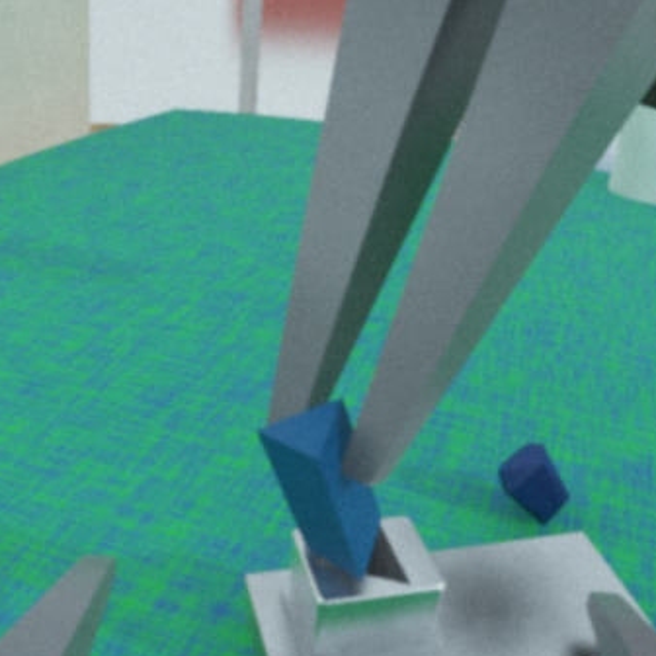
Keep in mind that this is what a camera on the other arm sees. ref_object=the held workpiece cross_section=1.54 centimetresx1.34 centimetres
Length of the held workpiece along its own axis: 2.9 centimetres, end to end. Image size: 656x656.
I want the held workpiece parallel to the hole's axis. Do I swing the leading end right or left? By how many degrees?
Left, 19°
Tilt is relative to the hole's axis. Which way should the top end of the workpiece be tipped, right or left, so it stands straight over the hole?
It should be tipped right.
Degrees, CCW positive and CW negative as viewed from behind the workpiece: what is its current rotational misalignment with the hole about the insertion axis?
-32°
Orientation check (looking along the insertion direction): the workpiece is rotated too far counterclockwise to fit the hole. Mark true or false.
False
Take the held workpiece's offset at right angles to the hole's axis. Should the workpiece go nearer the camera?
No
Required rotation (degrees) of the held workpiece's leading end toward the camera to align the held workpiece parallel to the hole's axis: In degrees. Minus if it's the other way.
9
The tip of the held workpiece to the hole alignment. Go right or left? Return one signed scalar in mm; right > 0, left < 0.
3.5
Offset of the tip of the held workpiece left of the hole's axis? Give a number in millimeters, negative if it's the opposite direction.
3.5
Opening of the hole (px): x=367, y=555
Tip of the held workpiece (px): x=349, y=548
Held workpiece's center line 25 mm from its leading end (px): x=312, y=447
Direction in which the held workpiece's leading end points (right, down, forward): [0.28, 0.68, 0.67]
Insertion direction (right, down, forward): [-0.06, 0.78, 0.62]
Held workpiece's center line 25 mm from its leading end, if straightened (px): x=364, y=433
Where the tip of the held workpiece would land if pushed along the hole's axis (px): x=348, y=559
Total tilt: 21°
